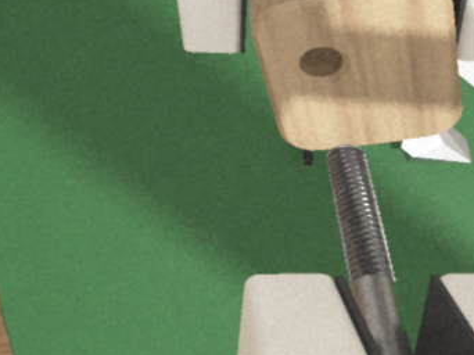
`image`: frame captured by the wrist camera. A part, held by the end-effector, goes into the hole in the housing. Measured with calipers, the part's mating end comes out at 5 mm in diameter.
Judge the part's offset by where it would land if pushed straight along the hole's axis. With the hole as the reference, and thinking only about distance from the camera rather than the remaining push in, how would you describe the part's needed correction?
Further from the camera
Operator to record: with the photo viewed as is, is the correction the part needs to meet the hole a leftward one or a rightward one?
Leftward
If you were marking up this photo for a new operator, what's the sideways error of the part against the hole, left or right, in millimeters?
Right, 1.2 mm
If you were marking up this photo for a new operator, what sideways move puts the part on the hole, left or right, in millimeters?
Left, 1.2 mm
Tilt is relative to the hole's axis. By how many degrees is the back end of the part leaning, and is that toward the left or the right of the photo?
2°, toward the right.
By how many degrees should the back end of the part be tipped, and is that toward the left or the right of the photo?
2°, toward the left.
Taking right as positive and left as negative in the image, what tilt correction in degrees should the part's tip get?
2°
